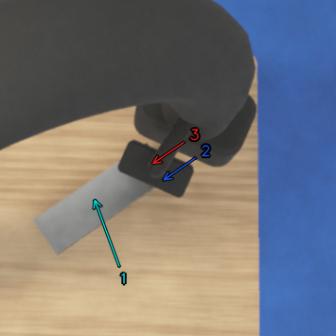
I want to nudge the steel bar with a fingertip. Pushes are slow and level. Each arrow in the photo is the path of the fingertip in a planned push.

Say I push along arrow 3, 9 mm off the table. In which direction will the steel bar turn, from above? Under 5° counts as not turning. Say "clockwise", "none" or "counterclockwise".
none
